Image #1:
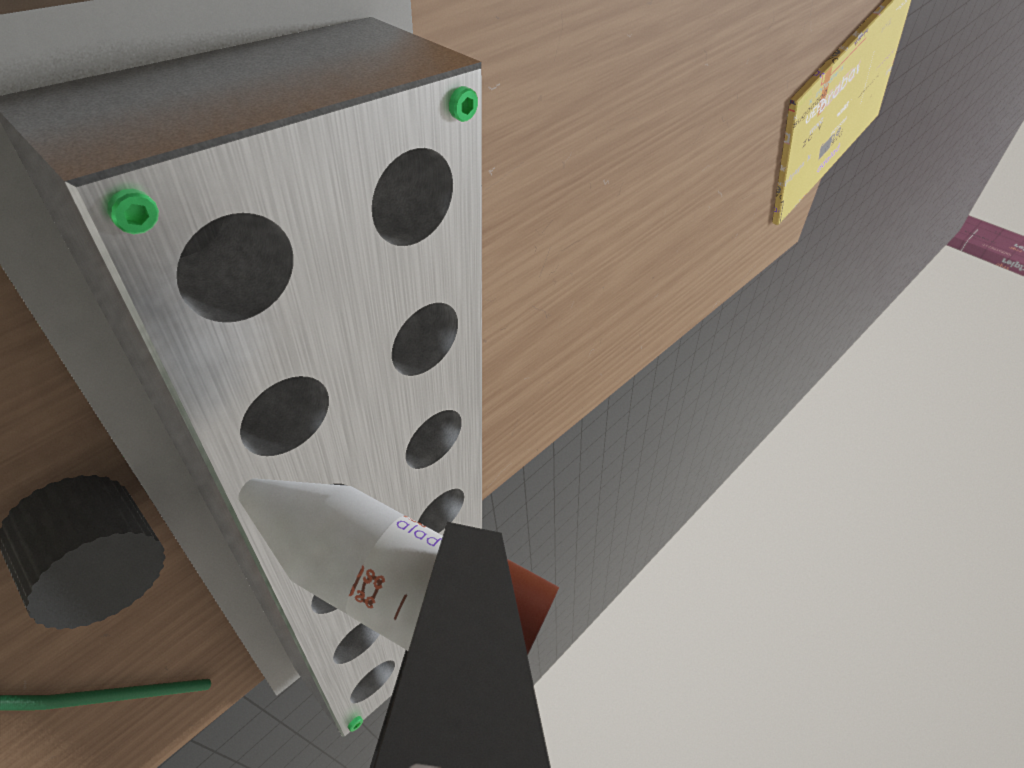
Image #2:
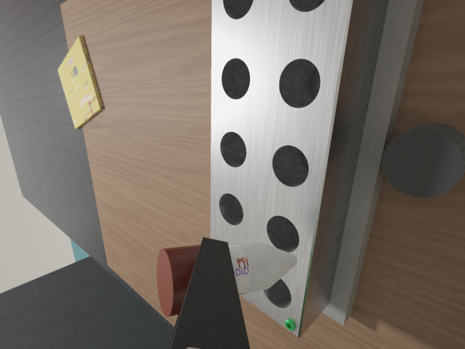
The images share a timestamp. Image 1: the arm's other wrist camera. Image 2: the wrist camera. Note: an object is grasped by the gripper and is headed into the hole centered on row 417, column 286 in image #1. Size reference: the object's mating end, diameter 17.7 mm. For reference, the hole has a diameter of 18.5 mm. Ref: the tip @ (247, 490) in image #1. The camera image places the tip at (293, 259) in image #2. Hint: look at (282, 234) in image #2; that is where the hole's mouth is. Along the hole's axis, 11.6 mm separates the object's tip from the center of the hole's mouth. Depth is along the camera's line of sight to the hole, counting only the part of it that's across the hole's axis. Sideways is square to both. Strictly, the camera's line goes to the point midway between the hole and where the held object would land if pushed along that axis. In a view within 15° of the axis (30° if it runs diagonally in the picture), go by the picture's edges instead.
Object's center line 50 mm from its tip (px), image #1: (503, 635)
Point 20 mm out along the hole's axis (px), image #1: (344, 479)
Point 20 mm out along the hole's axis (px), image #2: (255, 251)
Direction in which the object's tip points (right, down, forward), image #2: [0.88, 0.01, 0.47]
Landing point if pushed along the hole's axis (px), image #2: (307, 248)
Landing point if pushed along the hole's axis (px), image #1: (216, 451)
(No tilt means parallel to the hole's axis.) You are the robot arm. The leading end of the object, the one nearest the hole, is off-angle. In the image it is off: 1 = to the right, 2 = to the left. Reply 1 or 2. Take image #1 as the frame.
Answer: 2
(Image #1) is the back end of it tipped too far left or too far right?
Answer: right
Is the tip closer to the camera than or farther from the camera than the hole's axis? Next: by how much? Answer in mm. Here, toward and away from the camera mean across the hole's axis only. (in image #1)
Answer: Closer, 4.0 mm
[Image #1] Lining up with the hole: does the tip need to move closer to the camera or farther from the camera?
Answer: Farther
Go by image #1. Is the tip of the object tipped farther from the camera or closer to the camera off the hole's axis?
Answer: Closer
